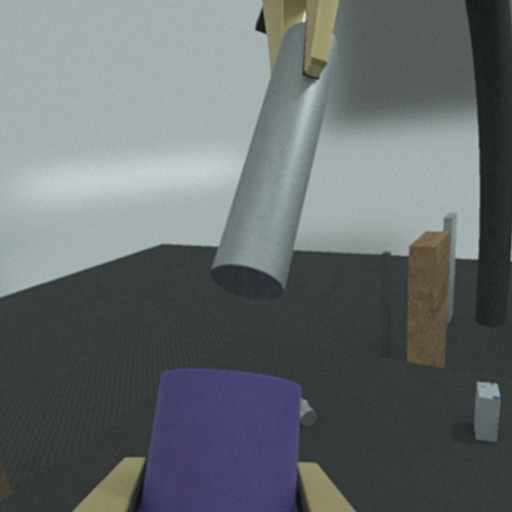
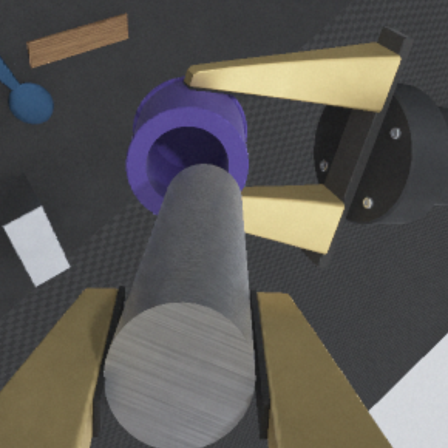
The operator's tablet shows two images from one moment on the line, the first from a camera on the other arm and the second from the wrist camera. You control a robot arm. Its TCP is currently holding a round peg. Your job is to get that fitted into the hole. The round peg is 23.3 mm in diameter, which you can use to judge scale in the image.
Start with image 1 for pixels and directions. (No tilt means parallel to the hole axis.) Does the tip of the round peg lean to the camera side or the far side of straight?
It leans to the camera side, by 4°.
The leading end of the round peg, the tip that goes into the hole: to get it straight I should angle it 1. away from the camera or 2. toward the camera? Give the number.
1
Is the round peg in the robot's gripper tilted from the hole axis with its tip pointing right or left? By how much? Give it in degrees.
8° left
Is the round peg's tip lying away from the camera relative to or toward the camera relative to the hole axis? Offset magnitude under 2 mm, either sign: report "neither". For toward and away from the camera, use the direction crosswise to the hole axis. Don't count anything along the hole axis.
toward
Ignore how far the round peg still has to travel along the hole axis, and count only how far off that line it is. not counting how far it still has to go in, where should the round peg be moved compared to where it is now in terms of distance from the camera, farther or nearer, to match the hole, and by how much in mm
farther, 5.5 mm
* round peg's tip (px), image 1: (247, 283)
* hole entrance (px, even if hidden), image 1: (231, 381)
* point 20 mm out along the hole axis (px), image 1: (238, 318)
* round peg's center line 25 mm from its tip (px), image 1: (264, 216)
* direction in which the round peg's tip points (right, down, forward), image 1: [-0.22, 0.89, -0.39]
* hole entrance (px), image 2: (187, 166)
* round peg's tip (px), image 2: (203, 202)
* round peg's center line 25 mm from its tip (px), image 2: (200, 225)
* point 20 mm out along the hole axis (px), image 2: (185, 188)
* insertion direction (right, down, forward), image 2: [-0.06, -0.20, 0.98]
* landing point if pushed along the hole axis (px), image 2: (204, 166)
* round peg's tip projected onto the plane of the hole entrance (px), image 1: (237, 379)
